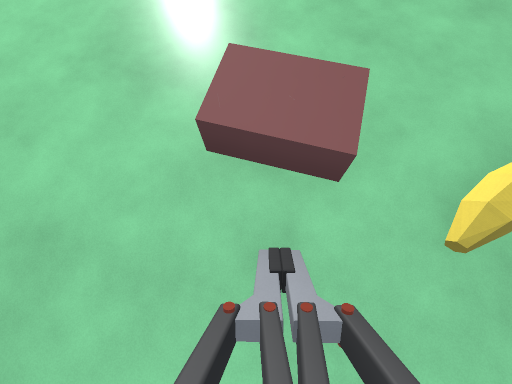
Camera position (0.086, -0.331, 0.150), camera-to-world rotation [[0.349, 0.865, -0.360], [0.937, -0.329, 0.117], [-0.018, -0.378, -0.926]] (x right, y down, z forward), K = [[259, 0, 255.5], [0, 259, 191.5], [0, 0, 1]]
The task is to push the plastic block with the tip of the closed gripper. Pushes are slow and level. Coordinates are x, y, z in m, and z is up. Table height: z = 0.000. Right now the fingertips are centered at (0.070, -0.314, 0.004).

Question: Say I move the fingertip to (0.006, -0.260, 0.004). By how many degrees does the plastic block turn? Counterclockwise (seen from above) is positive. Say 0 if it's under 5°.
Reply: 29
